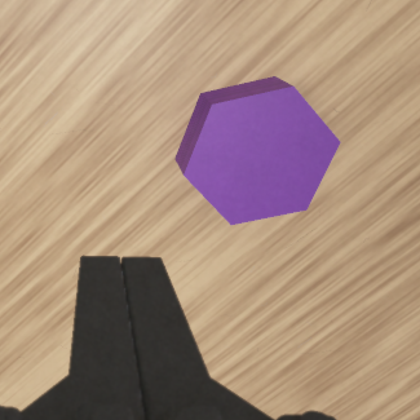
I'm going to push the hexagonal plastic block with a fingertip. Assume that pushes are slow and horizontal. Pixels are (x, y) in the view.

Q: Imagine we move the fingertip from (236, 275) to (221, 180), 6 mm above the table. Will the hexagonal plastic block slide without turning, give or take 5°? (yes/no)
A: no
